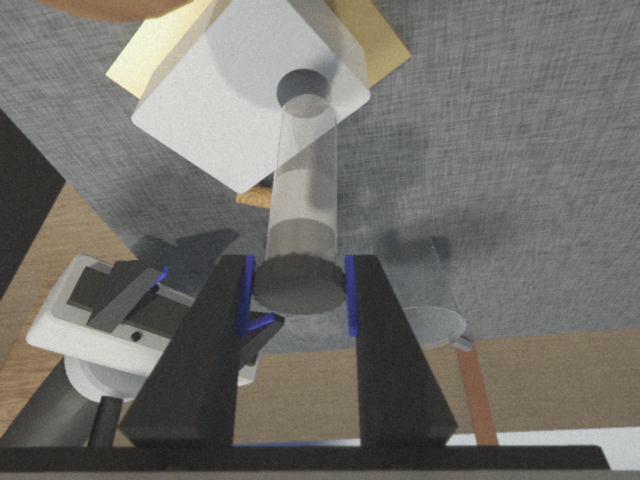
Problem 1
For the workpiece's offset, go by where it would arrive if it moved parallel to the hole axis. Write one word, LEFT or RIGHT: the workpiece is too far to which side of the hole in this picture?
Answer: RIGHT
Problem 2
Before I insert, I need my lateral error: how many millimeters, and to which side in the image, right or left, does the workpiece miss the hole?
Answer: 2 mm, right
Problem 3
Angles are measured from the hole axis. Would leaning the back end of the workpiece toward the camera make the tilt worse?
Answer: No
